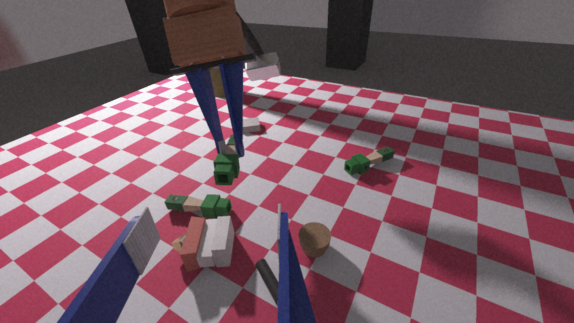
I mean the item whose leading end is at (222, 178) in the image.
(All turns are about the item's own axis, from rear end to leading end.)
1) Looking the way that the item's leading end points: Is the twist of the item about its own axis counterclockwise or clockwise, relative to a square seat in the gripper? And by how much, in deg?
Counterclockwise, 11.2°
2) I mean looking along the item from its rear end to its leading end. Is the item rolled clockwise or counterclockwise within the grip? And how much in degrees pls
Counterclockwise, 11.2°
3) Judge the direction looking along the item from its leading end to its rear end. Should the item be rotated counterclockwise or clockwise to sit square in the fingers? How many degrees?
Counterclockwise, 11.2°
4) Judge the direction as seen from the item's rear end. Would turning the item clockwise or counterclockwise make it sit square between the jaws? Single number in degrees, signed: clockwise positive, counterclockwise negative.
11.2
